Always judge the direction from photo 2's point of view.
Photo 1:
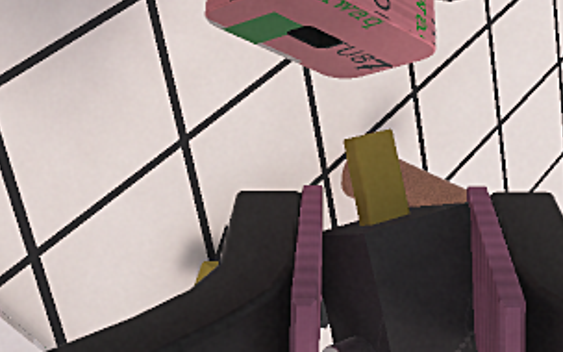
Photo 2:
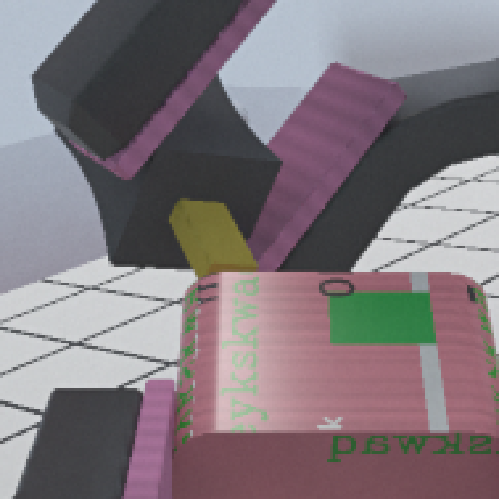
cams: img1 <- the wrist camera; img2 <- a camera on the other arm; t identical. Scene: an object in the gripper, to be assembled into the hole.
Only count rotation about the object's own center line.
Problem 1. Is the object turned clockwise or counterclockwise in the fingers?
Counterclockwise
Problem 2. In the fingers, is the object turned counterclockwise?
Yes
